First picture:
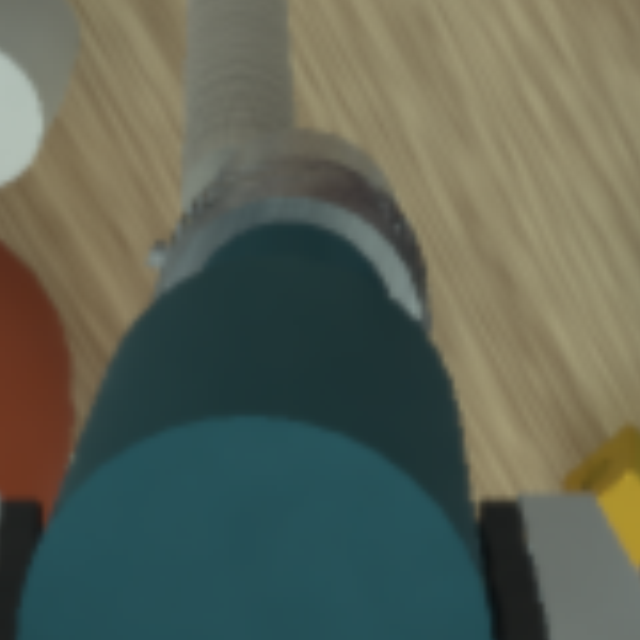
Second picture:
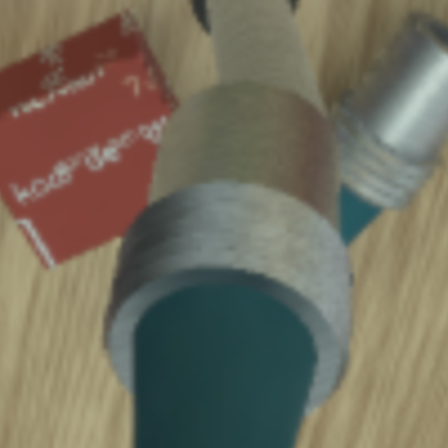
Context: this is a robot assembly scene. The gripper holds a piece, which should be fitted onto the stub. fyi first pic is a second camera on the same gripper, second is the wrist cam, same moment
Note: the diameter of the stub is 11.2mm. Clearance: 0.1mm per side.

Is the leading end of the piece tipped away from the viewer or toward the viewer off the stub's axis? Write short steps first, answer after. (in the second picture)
Leading end at (249, 154)
30 mm back along its center line: (222, 363)
If it were straight, that would be at (273, 281)
The difference has a component of 78.5 px away from the viewer
At about 10.79 px/mm, that's 78.5 / 10.79 = 7.3 mm
Its rear end leans asin(7.3 / 30) = 14° that way, so its leading end points toward the viewer
Answer: Toward
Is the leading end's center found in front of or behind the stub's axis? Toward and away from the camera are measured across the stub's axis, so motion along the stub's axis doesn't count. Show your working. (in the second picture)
The second picture: leading end at (249, 154), stub at (286, 169)
The first picture: leading end at (301, 226), stub at (241, 198)
Let g be the gap along the axis, d the offset away from the second picture's camera, and s the offset to the right in the second picture
s ≈ -3.3 mm
In the second picture it looks -2.3 mm out along the axis: 0.37 g + 0.93 d + 0.02 s = -2.3
In the first picture it looks 2.6 mm out along the axis: 0.52 g - 0.55 d + 0.66 s = 2.6
Solving: g = 4.7 mm, d = -4.3 mm
Answer: In front
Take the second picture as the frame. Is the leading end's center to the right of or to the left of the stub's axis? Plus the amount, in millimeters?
3.3 mm left
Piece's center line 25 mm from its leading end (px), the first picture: (291, 309)
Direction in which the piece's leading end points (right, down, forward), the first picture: [0.07, -0.05, 1.00]
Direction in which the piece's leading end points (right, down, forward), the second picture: [0.13, -0.59, 0.80]
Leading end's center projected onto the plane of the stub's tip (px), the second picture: (246, 138)
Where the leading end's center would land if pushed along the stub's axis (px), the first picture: (299, 198)
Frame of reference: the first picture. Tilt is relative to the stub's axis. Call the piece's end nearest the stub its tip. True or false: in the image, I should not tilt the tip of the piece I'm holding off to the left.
False
